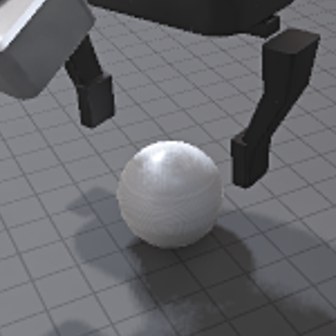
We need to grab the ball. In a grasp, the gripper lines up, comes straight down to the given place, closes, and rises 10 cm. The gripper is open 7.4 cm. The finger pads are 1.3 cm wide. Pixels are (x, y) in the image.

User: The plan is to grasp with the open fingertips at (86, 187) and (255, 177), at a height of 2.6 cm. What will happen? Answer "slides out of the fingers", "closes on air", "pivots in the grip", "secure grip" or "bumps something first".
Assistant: secure grip
